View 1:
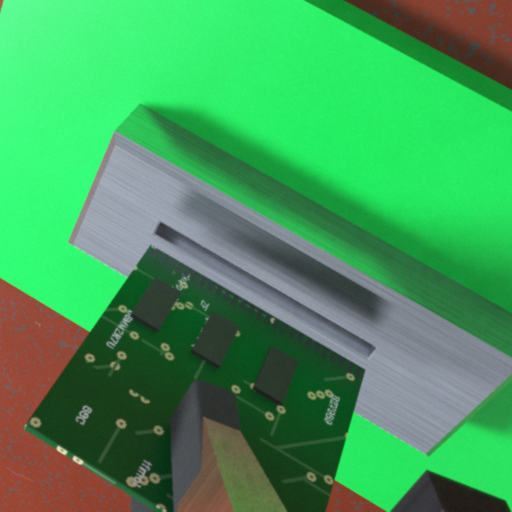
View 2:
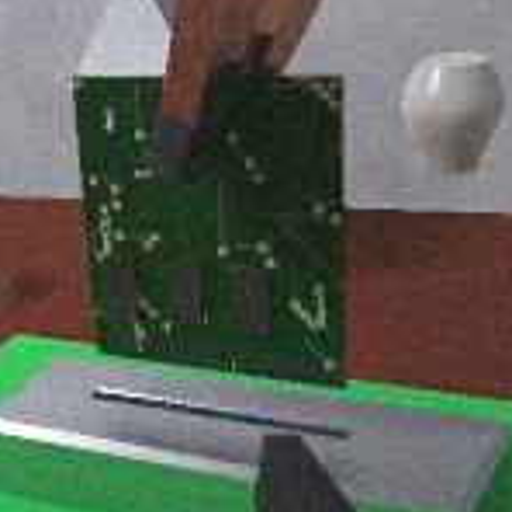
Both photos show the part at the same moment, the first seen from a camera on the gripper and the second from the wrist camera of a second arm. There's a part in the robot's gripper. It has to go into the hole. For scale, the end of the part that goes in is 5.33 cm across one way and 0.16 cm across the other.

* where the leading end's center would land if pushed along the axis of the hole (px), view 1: x=265, y=285
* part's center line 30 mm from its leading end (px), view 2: x=207, y=227
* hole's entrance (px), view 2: x=213, y=412
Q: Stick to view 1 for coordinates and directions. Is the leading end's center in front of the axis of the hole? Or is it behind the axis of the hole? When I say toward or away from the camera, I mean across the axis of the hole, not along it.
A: in front
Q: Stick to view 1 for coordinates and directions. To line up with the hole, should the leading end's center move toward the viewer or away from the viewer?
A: away
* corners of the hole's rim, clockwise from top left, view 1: x=160, y=222, x=376, y=348, x=367, y=359, x=153, y=234
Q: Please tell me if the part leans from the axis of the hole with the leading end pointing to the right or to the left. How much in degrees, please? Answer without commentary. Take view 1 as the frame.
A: 0°
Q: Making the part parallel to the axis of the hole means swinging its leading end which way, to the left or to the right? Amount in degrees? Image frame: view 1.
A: 0°
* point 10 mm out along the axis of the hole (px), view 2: x=210, y=367
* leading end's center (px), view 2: x=214, y=369
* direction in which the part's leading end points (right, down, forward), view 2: [0.12, 0.92, 0.37]
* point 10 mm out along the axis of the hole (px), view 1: x=250, y=316
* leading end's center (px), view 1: x=255, y=307
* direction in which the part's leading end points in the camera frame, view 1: [0.41, -0.53, 0.74]
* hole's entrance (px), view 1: x=262, y=290
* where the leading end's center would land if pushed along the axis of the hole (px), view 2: x=217, y=408
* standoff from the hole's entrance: 9 mm
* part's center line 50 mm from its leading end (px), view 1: x=177, y=472
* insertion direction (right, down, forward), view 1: [0.41, -0.53, 0.74]
